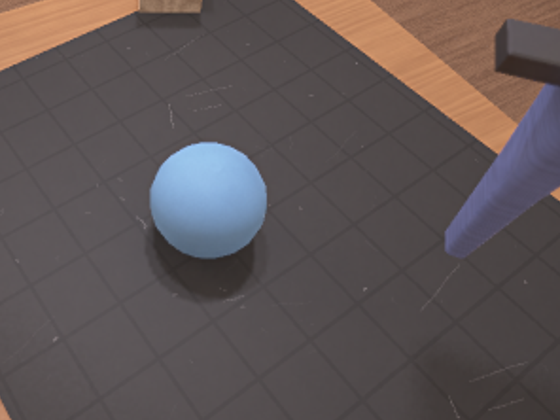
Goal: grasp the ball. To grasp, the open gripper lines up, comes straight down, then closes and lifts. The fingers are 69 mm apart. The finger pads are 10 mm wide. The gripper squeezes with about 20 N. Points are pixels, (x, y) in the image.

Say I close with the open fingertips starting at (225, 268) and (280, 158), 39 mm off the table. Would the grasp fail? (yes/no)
yes
